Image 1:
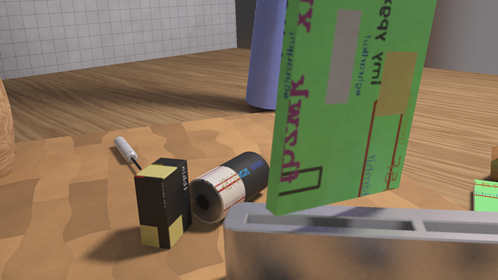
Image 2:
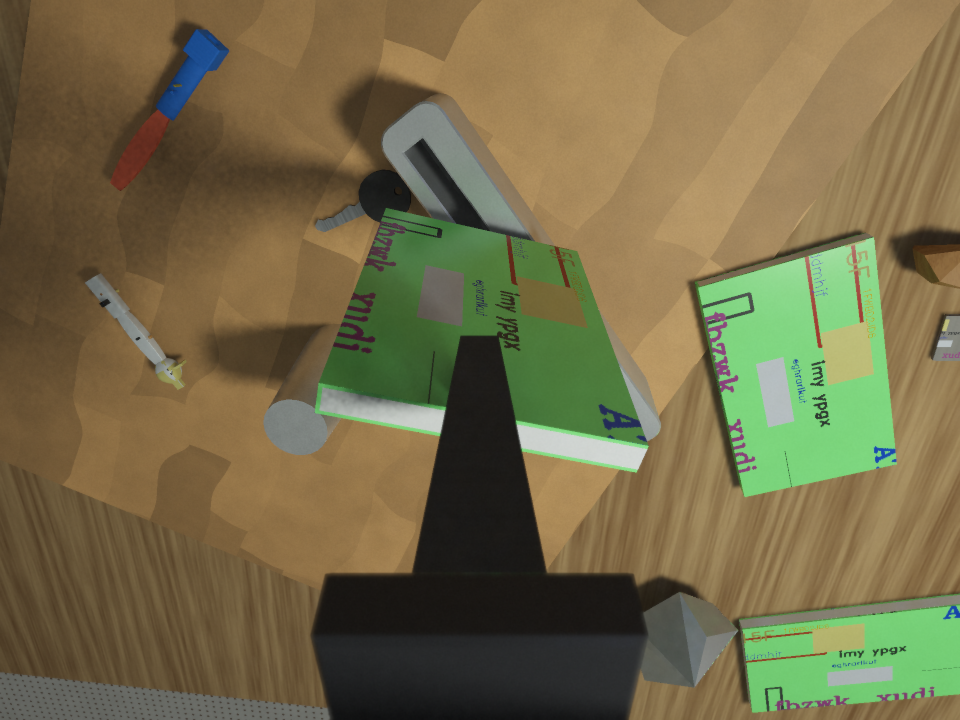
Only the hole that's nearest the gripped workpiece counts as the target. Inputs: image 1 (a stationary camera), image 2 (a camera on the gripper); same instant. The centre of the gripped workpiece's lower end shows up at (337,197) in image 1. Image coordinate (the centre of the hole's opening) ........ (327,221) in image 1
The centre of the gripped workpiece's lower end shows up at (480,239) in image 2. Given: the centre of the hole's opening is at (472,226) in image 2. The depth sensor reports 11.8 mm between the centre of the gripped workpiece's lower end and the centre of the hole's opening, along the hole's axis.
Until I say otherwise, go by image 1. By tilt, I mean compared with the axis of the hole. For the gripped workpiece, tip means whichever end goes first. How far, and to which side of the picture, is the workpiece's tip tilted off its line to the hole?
6° to the left

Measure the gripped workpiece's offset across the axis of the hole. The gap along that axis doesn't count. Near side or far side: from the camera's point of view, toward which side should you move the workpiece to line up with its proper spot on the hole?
Near side

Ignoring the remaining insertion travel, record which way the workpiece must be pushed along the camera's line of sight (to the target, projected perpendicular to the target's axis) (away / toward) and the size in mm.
Toward, 2.6 mm

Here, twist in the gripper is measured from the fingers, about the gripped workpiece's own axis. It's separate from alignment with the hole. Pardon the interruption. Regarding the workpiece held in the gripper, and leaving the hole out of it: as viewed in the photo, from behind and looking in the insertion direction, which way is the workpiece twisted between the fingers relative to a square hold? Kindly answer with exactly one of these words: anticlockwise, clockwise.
clockwise

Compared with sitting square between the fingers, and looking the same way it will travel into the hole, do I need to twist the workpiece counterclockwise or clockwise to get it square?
counterclockwise

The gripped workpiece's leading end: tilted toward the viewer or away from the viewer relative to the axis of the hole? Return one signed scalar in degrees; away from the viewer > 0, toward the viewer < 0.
-2

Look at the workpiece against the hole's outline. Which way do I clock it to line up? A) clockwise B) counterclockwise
A

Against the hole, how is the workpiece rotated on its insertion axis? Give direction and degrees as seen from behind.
Anticlockwise 40°

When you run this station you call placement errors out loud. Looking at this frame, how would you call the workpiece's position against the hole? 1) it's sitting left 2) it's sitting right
2

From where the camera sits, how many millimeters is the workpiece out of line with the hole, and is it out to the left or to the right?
4.3 mm, to the right

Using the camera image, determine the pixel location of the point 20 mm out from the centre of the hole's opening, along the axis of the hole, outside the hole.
(328,183)

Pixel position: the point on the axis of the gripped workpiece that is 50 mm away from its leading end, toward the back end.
(353,96)

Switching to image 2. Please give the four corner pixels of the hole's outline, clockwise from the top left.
(403,152), (422,138), (535,294), (517,306)

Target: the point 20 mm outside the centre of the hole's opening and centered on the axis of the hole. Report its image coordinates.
(467,239)

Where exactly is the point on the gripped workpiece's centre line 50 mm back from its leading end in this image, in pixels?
(481,291)

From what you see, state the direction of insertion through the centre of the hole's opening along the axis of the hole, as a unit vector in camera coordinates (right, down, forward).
[0.08, -0.44, 0.89]

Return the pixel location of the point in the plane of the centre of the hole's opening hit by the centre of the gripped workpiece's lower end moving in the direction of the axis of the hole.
(483,232)

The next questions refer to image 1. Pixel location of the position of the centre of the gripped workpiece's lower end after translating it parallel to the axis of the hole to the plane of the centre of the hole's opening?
(336,219)

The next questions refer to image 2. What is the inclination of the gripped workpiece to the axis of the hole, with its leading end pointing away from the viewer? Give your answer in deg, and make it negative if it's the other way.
-3

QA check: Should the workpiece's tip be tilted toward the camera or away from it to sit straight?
The tip should be tilted 3° away from the camera.
